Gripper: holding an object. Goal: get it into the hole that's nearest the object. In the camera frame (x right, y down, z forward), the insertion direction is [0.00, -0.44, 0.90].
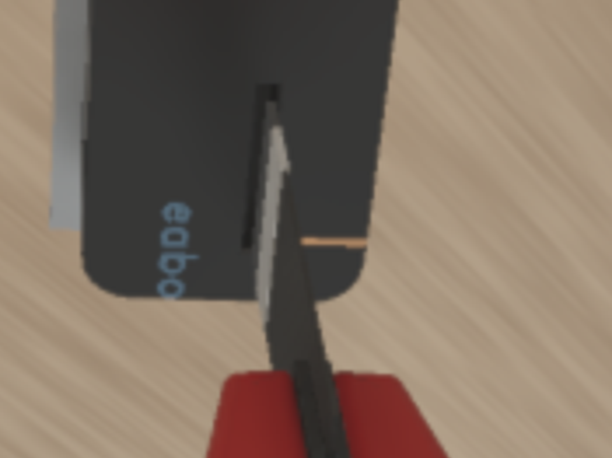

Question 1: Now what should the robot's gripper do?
It's lined up and straight, so guide it straight in.

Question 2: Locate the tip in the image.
(262, 181)

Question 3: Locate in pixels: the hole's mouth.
(261, 170)

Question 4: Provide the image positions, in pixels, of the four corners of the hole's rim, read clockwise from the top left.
(260, 84), (279, 85), (262, 251), (244, 250)

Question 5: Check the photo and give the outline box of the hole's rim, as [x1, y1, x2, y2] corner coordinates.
[244, 84, 279, 251]

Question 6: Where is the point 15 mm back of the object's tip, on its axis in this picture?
(283, 294)

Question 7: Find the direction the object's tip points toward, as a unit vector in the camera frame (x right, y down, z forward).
[0.00, -0.44, 0.90]

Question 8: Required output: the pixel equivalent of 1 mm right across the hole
12.6

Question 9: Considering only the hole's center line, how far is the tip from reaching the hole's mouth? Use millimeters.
1.3 mm

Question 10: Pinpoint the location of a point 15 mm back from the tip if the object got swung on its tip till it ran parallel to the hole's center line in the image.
(283, 295)

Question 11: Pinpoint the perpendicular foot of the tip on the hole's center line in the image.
(263, 179)

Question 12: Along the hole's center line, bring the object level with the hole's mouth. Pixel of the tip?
(261, 172)
